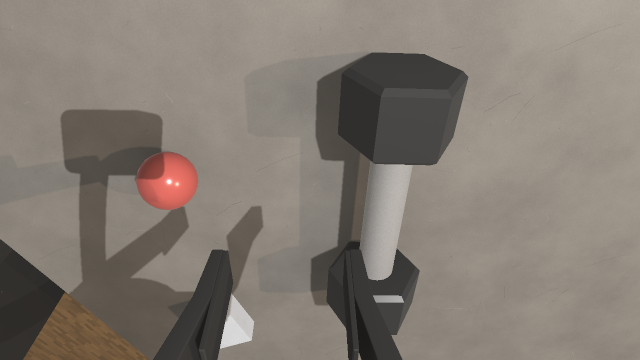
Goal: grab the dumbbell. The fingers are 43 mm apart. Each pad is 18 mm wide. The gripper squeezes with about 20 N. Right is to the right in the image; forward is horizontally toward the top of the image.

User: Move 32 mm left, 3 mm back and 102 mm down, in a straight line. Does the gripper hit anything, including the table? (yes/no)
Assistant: no

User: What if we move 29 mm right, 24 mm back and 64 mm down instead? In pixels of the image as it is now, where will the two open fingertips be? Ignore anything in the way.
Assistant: [309, 208] and [388, 208]

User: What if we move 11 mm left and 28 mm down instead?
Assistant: [217, 219] and [315, 219]

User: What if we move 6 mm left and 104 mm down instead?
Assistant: [250, 134] and [324, 134]

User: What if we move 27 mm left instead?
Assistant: [161, 266] and [274, 266]
